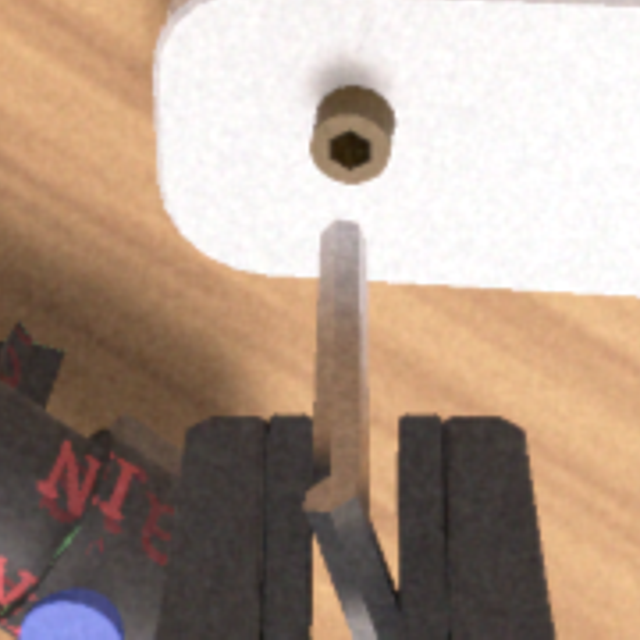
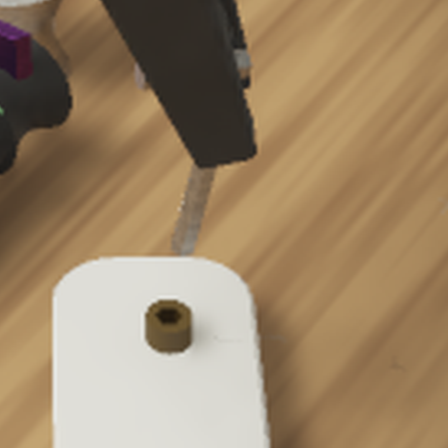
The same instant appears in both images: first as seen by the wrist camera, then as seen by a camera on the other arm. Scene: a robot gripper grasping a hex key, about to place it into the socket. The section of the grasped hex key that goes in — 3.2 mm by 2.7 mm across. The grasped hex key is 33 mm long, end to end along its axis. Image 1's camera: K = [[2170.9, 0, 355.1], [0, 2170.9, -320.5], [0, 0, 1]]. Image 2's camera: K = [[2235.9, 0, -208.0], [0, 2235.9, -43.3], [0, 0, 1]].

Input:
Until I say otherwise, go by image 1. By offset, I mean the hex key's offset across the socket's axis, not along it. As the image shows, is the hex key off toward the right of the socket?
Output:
Yes

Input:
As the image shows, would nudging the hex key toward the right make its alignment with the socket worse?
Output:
Yes

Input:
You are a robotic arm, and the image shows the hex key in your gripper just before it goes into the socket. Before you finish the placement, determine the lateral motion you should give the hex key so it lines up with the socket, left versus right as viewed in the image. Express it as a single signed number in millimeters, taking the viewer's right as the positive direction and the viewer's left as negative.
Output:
-1 mm

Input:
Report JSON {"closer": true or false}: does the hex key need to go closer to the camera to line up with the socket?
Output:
{"closer": false}

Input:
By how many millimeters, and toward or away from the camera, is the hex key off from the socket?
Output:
2 mm toward the camera.

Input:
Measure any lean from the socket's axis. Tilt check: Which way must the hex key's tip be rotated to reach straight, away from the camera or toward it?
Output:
The tip must be rotated 10.1° toward the camera.

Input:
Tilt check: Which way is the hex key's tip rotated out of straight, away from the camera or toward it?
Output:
The tip is rotated 10.1° away from the camera.

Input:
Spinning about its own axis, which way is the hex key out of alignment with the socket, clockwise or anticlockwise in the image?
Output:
It's out anticlockwise.

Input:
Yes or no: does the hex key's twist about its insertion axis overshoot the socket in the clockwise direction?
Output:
No

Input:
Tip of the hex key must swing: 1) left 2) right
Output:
2

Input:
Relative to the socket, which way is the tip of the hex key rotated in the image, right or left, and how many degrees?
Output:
Left, 4.3 degrees
